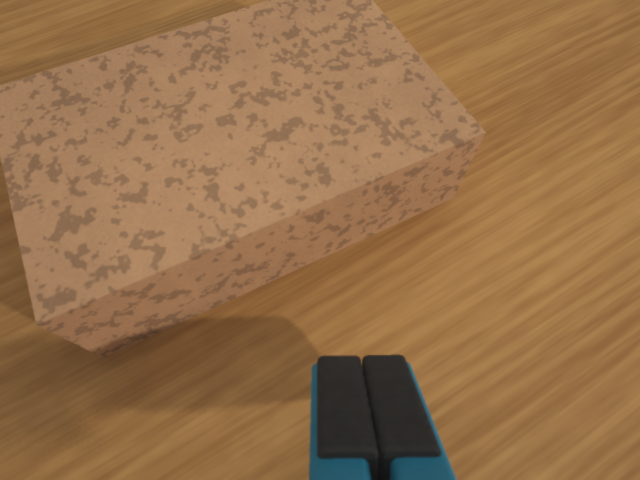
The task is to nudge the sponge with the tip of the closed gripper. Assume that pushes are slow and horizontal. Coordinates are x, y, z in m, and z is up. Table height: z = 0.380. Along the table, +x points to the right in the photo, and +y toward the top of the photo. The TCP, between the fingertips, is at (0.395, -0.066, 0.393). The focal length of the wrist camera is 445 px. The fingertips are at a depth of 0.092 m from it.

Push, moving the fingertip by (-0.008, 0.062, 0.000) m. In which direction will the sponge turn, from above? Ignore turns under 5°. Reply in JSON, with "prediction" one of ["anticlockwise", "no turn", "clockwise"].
{"prediction": "anticlockwise"}
